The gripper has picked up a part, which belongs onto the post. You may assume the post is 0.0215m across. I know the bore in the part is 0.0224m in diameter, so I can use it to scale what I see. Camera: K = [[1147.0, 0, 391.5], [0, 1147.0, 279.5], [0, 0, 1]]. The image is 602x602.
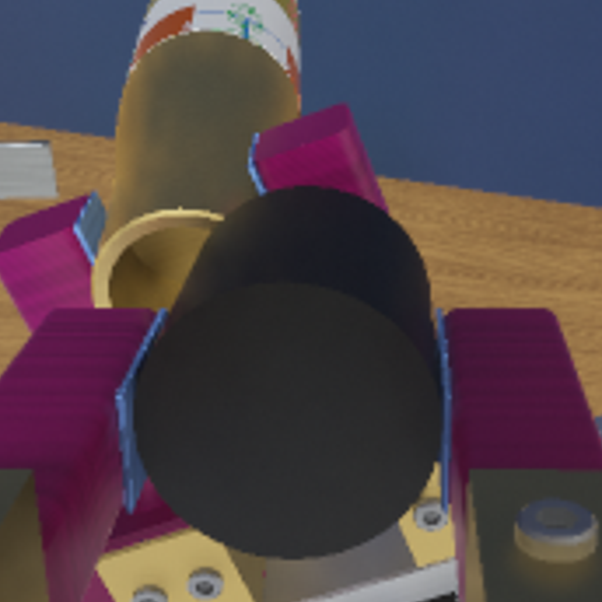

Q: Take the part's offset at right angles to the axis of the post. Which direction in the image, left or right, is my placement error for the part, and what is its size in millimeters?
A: Right, 13.9 mm
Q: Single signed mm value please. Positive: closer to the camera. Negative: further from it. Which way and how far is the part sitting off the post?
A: 2.0
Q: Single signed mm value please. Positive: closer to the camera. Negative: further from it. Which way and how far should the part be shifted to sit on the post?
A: -2.0
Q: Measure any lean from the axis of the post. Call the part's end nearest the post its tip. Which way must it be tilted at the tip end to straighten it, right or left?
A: left
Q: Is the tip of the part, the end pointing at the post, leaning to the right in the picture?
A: Yes
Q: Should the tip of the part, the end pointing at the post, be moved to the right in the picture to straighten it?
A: No
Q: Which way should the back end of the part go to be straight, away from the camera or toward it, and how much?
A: Away from the camera, 12 degrees.
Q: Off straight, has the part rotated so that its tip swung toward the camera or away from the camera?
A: Away from the camera
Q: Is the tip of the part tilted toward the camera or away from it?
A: away
